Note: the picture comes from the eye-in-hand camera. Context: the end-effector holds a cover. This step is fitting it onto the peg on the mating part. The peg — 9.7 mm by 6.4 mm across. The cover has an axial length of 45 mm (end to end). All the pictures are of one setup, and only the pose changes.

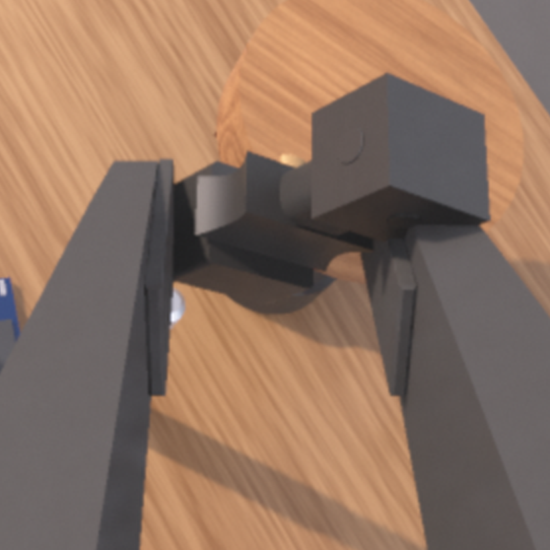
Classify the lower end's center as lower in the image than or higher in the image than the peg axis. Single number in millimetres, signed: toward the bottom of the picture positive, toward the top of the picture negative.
-1
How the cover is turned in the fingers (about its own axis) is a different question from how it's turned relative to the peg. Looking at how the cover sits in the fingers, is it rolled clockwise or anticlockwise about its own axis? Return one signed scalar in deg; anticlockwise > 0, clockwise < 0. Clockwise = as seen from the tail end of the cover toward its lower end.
-2

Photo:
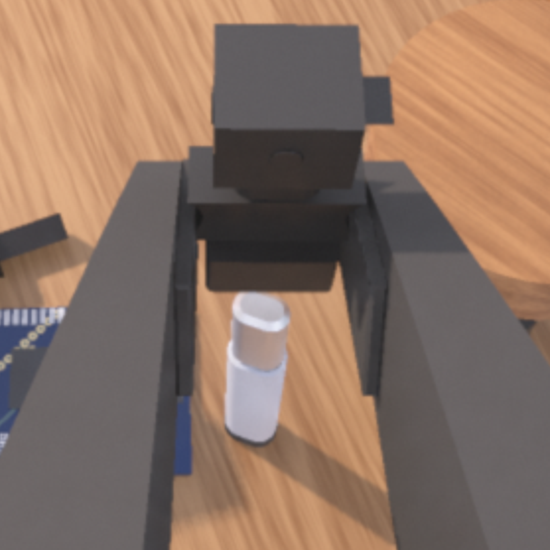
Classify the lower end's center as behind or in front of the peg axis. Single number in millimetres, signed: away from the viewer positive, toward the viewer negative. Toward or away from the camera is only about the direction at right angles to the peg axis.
2
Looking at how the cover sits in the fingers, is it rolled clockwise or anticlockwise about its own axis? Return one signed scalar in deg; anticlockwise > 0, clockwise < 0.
0

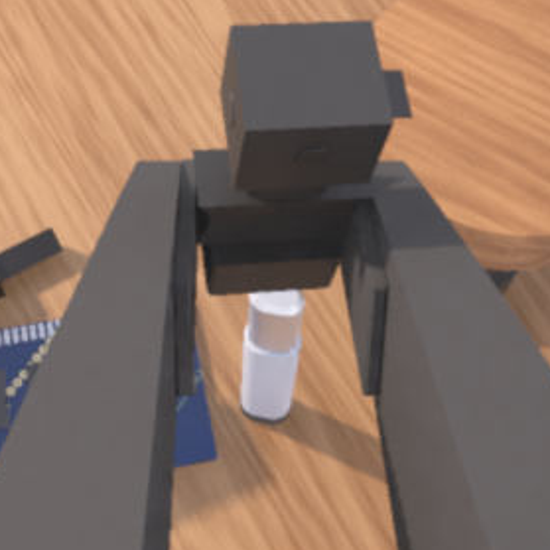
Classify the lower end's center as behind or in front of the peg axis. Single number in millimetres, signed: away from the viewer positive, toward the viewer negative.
-4
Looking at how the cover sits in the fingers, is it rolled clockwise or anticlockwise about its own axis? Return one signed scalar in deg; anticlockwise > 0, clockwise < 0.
7

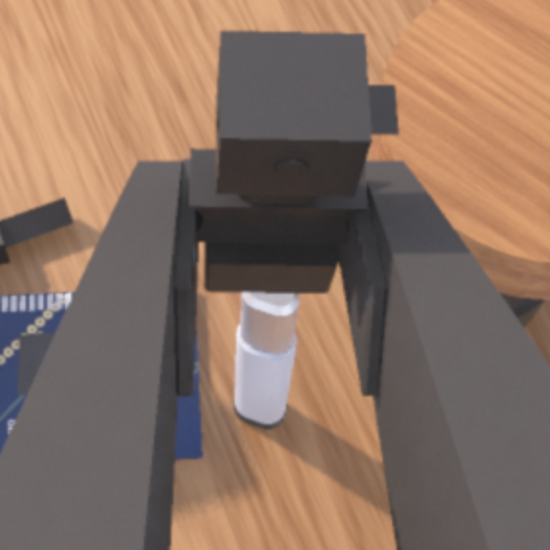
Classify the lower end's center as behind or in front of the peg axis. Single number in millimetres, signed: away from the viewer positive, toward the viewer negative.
0
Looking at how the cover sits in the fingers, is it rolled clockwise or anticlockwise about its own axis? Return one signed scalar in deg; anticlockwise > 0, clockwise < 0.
0

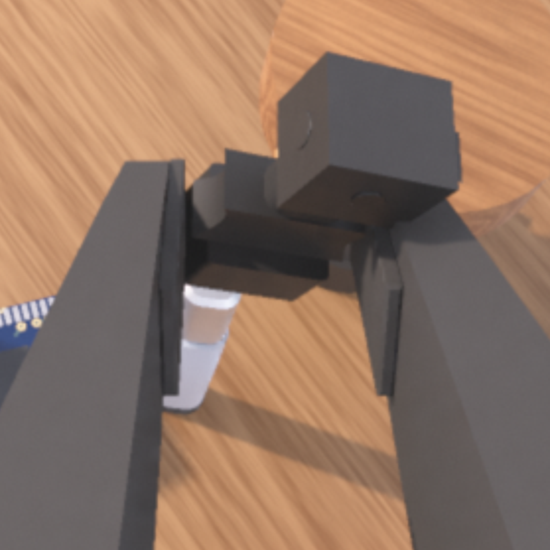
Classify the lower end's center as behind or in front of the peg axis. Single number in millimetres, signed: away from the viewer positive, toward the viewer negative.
-1
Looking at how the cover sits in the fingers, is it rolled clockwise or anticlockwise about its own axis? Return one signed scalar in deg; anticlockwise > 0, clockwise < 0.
-1

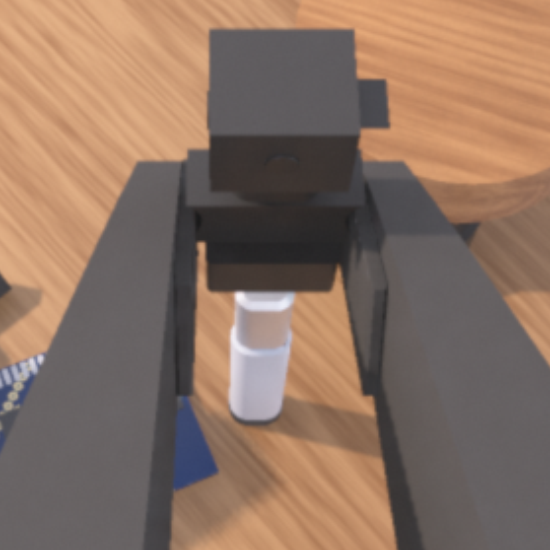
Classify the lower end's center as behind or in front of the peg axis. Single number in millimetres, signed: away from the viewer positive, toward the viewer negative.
0
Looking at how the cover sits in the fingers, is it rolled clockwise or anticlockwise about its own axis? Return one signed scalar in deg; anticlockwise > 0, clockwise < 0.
0
